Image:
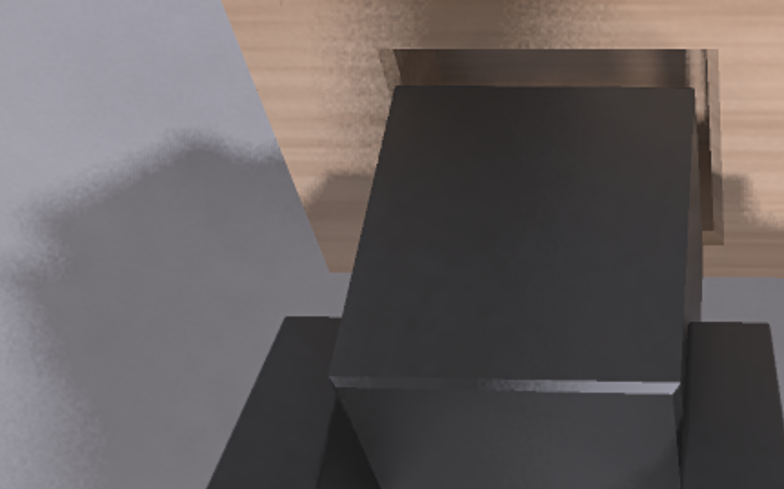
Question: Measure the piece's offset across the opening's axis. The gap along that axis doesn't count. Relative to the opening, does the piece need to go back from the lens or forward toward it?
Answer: Back from the lens, 0.8 mm.
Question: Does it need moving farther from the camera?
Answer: Yes.
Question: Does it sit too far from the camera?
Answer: No.
